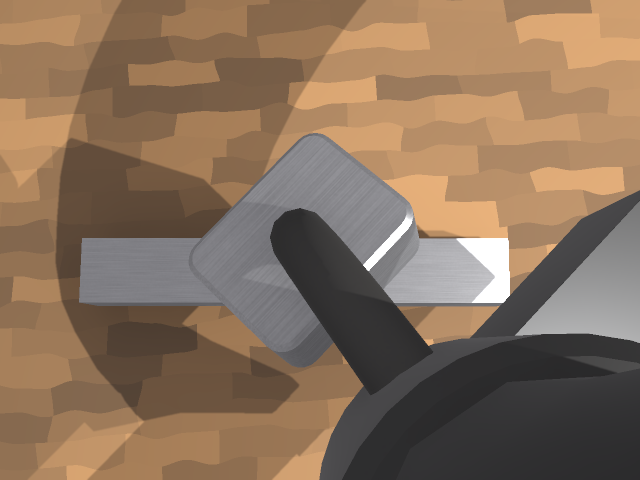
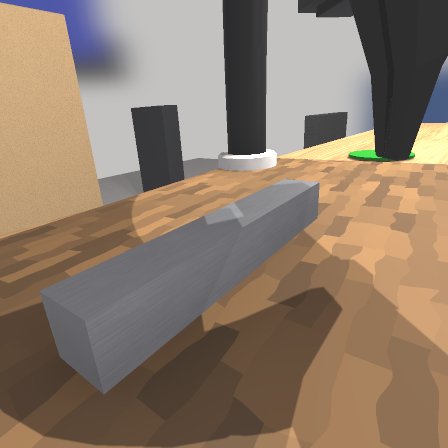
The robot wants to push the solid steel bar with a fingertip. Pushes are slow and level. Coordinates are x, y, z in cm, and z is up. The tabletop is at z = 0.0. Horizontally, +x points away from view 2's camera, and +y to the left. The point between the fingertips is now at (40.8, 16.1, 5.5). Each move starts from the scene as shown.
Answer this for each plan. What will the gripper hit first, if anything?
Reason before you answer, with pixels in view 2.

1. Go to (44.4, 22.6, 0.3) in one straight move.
Path of the gripper's tip: (390, 158) to (254, 233)
Height above the table: 5.5 cm to 0.3 cm
After 5.4 cm, a finger hits the solid steel bar at (290, 198).
Answer: The solid steel bar

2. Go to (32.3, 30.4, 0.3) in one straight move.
Path of the gripper's tip: (390, 158) to (35, 399)
Height above the table: 5.5 cm to 0.3 cm
After 11.4 cm, a finger hits the solid steel bar at (187, 259).
Answer: The solid steel bar
